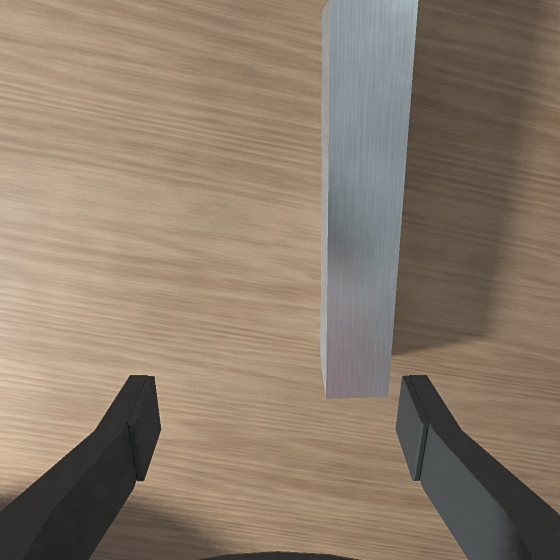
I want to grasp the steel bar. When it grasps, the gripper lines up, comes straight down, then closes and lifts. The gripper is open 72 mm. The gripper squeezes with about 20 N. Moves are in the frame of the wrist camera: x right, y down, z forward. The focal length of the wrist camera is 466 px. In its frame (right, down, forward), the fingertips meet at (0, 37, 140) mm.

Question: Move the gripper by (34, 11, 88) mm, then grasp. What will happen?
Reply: It swings in the fingers, since they grip too far from its center of mass.
